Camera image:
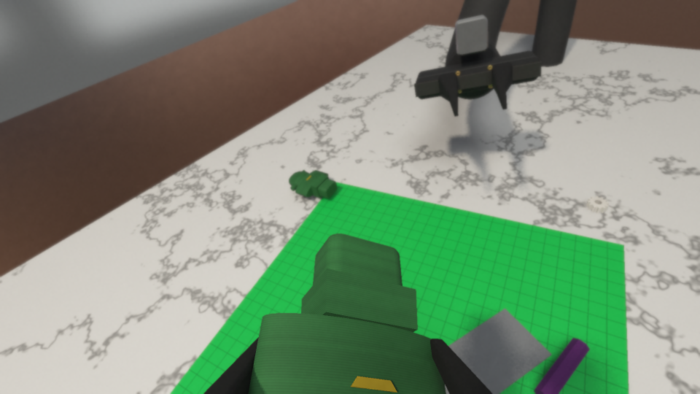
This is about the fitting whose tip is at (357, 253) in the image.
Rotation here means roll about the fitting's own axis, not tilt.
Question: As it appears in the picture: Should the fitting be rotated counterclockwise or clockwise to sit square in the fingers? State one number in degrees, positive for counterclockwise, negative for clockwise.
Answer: 24
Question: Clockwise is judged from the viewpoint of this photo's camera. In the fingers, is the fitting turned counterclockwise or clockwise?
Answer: Clockwise
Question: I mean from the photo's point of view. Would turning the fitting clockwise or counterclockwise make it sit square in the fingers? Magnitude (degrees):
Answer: Counterclockwise, 24°
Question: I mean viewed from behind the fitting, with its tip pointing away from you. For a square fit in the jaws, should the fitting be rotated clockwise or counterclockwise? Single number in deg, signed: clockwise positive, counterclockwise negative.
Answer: -24
